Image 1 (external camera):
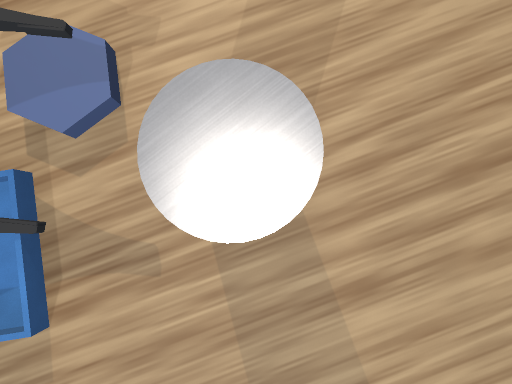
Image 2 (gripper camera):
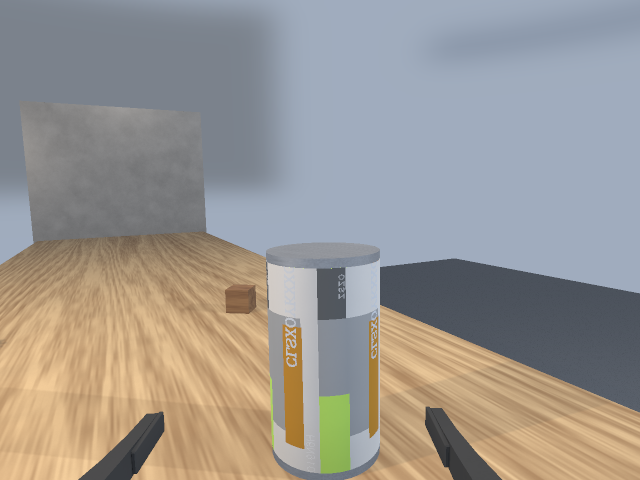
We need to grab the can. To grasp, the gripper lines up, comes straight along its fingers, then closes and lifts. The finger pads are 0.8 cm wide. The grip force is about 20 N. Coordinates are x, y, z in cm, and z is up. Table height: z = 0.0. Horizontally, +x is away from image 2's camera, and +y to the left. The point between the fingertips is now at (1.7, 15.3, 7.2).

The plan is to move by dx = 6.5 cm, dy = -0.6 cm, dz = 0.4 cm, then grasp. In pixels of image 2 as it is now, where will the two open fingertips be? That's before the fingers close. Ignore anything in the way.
(221, 344) and (406, 341)

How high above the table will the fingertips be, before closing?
7.7 cm

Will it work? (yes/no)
no

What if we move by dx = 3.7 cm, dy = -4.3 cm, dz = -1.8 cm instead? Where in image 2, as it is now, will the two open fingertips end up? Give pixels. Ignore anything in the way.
(288, 412) and (496, 408)

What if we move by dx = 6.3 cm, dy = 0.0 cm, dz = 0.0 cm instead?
(208, 354) and (395, 351)
